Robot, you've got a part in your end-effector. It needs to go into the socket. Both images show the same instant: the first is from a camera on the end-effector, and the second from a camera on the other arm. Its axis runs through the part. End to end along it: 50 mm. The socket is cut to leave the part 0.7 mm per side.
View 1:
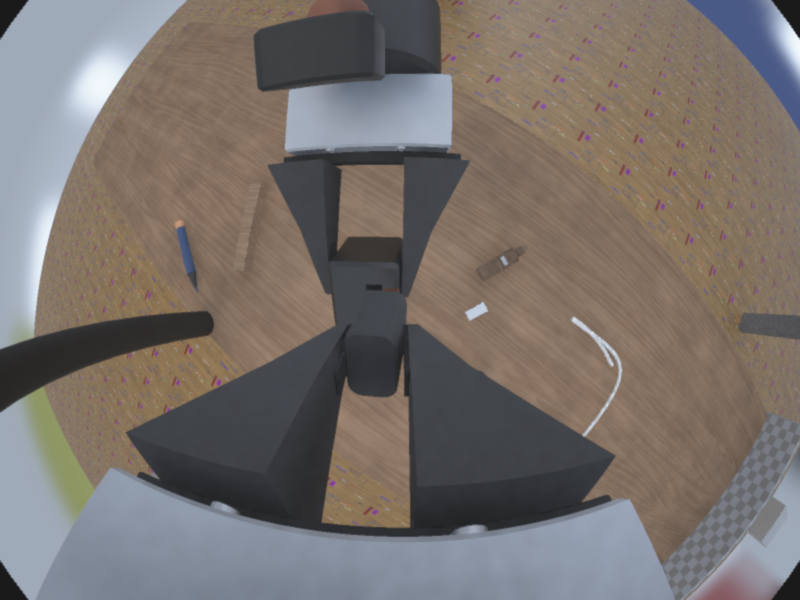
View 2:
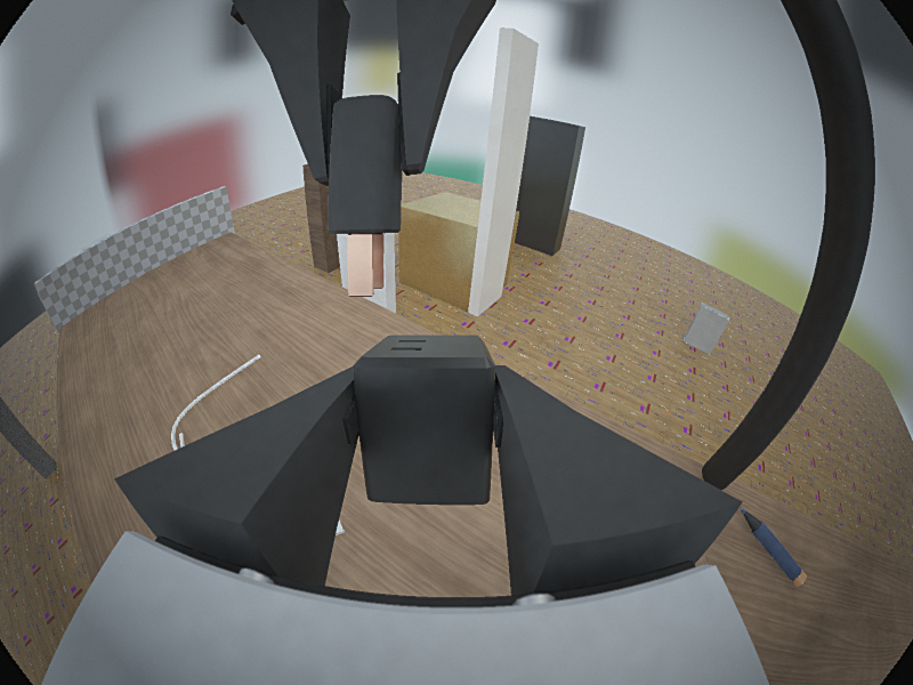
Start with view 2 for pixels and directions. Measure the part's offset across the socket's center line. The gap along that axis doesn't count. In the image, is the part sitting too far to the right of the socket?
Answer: No

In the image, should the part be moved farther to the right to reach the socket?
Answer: Yes

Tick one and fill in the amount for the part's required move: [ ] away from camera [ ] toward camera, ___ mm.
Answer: Away from camera, 5.1 mm

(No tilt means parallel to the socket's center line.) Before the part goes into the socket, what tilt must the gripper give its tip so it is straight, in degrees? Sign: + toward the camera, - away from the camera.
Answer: +8.3°
